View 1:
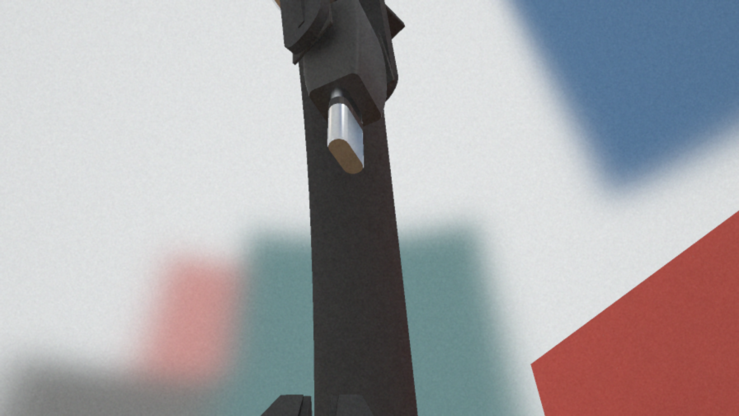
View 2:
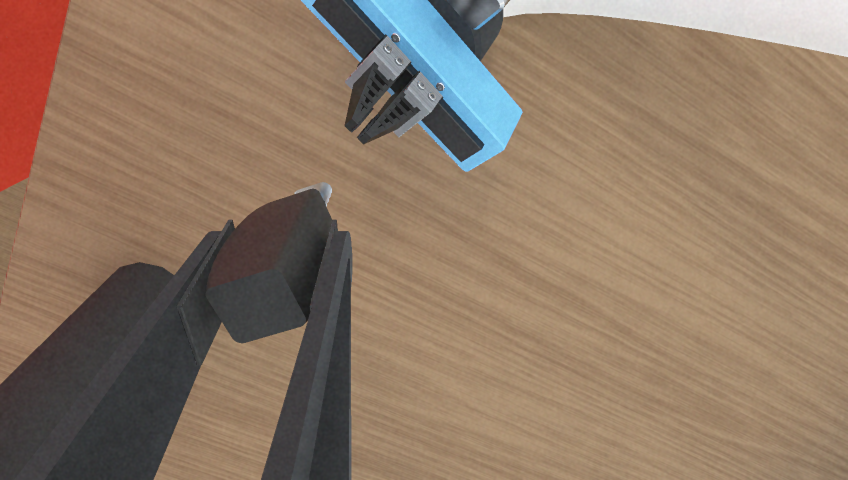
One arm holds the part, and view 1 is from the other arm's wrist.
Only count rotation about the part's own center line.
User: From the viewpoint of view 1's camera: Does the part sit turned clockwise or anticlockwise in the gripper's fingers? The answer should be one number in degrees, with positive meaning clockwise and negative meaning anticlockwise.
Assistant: 19
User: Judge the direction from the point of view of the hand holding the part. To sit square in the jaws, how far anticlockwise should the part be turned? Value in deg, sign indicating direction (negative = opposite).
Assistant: -19
